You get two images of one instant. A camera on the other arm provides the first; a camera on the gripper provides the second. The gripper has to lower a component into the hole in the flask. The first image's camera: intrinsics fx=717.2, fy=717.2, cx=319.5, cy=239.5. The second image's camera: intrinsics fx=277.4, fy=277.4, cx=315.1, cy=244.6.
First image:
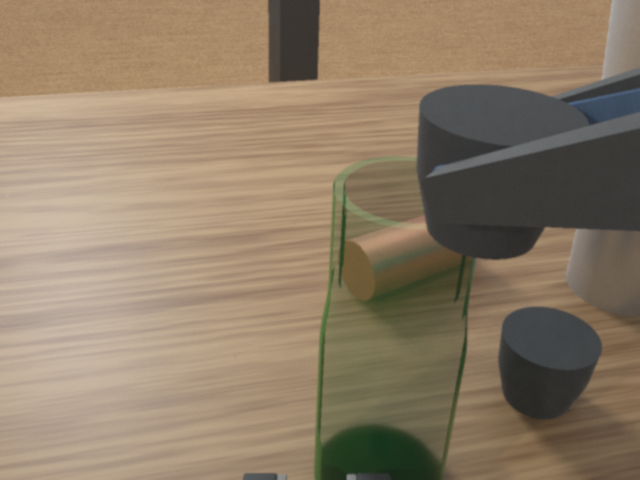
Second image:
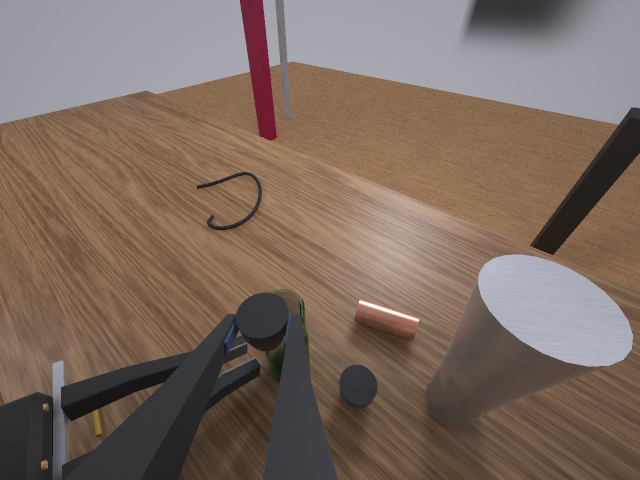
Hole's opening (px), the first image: (409, 189)
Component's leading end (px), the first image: (480, 230)
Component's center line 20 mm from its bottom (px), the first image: (498, 136)
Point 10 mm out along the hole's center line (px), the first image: (414, 147)
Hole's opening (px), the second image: (280, 308)
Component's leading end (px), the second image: (267, 335)
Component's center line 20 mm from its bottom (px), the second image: (263, 318)
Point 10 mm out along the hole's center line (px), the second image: (279, 300)
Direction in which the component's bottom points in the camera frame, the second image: [-0.01, 0.72, 0.69]
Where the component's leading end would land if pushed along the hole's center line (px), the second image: (267, 335)
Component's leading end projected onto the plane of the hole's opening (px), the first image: (480, 231)
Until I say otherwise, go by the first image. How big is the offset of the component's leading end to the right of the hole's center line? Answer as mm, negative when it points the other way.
15.7
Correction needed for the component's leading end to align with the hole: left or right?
Left
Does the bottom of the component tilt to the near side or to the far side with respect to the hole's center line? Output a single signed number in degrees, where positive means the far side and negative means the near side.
-0.9
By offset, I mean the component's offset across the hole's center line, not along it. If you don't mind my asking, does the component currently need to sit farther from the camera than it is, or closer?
farther
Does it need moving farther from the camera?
Yes.
